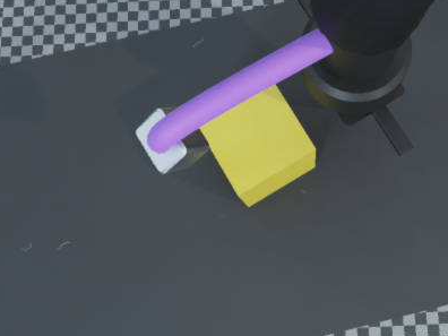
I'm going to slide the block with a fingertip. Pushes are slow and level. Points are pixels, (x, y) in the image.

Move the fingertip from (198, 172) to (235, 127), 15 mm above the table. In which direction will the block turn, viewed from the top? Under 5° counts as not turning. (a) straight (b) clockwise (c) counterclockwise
b
